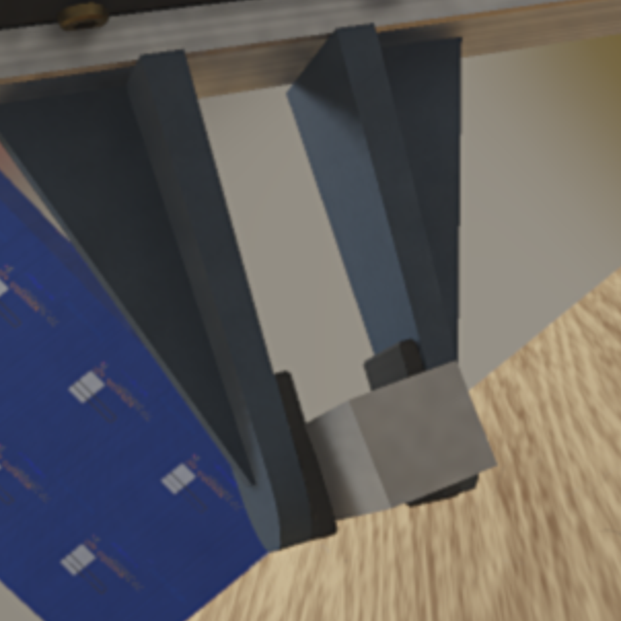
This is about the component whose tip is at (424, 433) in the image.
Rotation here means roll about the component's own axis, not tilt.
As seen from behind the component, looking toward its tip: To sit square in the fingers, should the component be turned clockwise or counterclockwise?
Counterclockwise
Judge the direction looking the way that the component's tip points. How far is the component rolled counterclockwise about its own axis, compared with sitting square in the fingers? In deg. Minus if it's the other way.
-5
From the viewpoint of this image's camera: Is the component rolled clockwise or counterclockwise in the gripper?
Counterclockwise
